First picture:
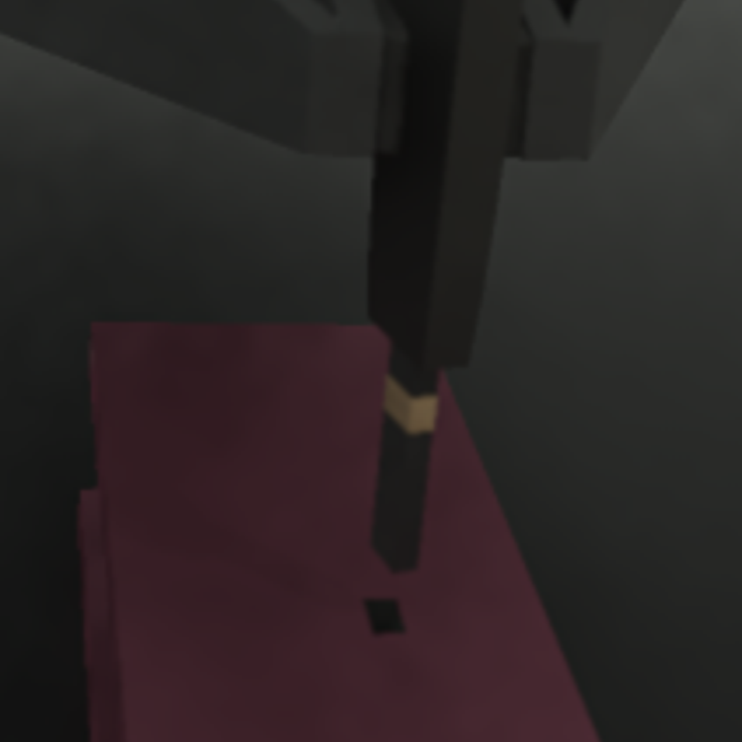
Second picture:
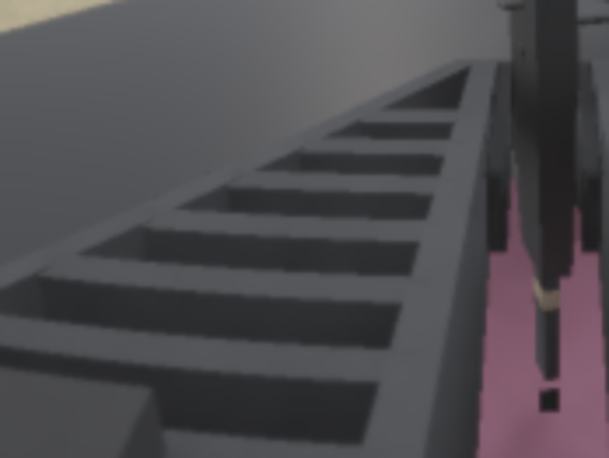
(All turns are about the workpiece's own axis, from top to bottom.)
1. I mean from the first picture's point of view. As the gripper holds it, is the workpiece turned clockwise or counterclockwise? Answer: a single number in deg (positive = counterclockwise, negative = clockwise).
15
